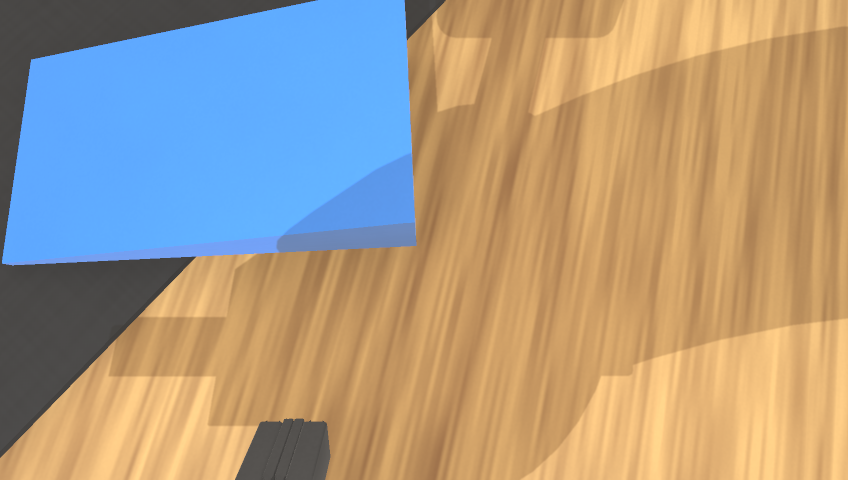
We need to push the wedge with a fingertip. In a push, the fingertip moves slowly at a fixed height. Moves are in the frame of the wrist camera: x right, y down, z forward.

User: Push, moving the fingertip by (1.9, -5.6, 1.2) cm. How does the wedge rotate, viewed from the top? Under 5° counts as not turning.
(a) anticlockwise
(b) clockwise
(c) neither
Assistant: a

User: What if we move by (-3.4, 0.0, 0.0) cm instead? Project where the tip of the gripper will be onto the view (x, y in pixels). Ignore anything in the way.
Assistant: (141, 436)
